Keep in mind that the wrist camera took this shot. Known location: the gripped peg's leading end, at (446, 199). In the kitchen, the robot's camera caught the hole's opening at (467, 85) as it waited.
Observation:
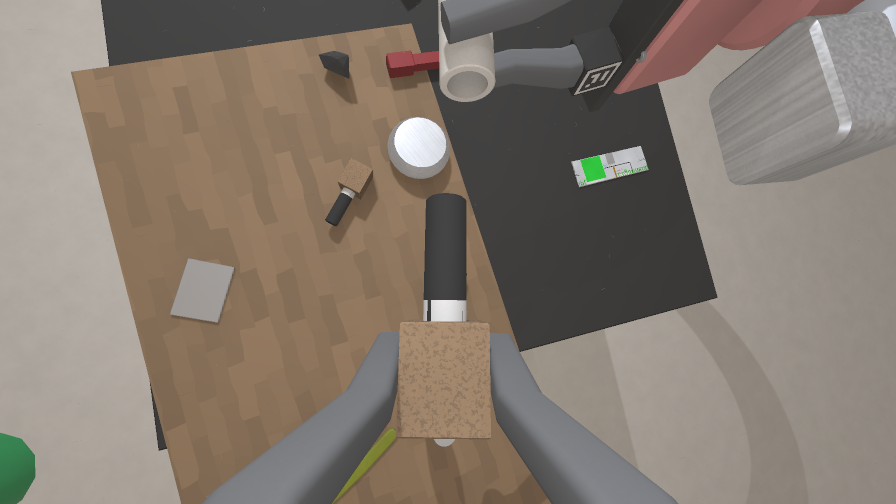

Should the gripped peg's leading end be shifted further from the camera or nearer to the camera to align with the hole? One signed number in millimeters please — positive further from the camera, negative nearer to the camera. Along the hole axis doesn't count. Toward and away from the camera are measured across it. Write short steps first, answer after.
Tip at (446, 199), hole at (467, 85)
Gap along the axis ≈ 39.7 mm
Pushed straight in, it lands at (444, 88)
Its miss has a component of 1.7 px further from the camera
Scale that way ≈ 1.94 px/mm
Offset = 1.7 / 1.94 = 0.9 mm
Final answer: -0.9

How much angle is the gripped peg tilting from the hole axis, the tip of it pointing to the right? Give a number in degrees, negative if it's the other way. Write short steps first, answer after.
Tip at (446, 199)
50 mm back along its center line: (444, 362)
If it were straight, that would be at (449, 362)
The difference has a component of 5.3 px to the left
At about 3.41 px/mm, that's 5.3 / 3.41 = 1.6 mm
Its back end leans asin(1.6 / 50) = 2° that way, so its tip points to the right
Final answer: 2

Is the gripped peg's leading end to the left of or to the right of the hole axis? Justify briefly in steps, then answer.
Tip at (446, 199), hole at (467, 85)
Gap along the axis ≈ 39.7 mm
Pushed straight in, it lands at (444, 88)
Its miss has a component of 23.4 px to the left
Scale that way ≈ 2.94 px/mm
Offset = 23.4 / 2.94 = 8.0 mm
Final answer: left
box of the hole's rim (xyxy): [447, 71, 487, 98]
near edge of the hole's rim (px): (467, 71)
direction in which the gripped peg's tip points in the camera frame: [0.01, -0.98, 0.18]
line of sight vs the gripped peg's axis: 71°
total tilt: 2°
